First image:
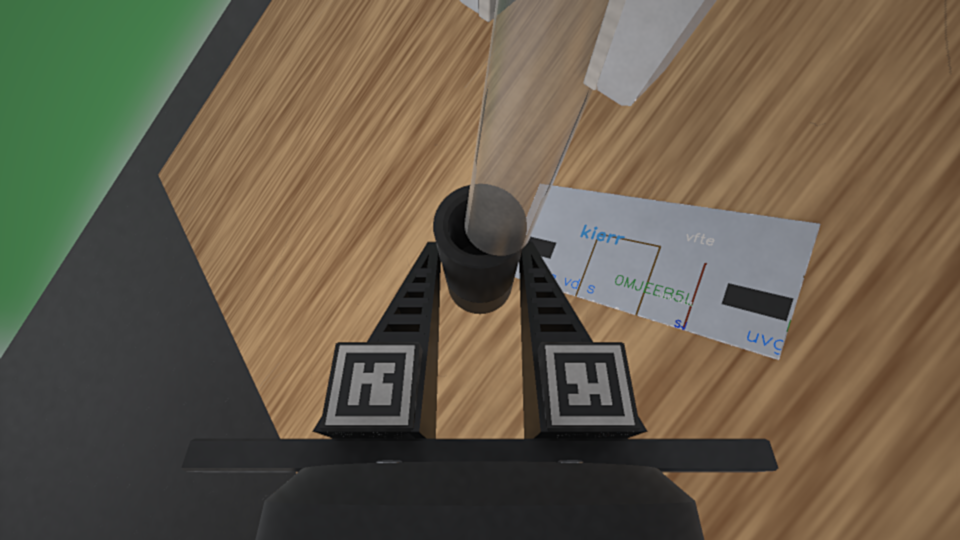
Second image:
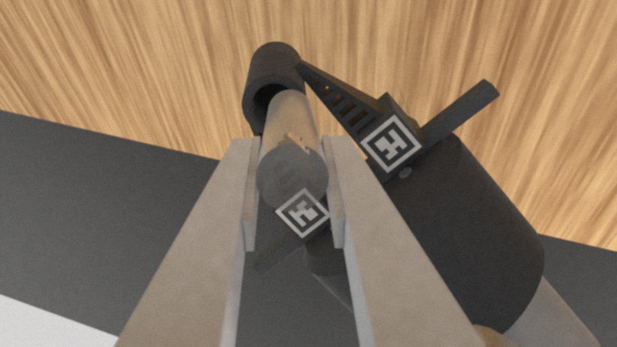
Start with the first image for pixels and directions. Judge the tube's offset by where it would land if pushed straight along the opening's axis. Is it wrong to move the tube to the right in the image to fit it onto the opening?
Yes
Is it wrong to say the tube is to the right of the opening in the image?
No
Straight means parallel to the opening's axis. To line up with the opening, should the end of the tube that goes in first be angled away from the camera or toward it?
away
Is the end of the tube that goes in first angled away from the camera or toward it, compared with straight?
toward
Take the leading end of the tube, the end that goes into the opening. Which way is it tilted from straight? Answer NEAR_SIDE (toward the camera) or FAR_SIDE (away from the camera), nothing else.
NEAR_SIDE
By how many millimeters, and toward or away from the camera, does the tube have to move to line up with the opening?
3 mm away from the camera.
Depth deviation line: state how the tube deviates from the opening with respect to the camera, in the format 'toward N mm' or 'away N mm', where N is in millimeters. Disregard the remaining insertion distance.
toward 3 mm
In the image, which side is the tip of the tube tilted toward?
Left
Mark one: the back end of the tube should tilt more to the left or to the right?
left
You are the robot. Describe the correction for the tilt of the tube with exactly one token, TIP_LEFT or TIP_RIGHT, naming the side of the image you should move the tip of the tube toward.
TIP_RIGHT
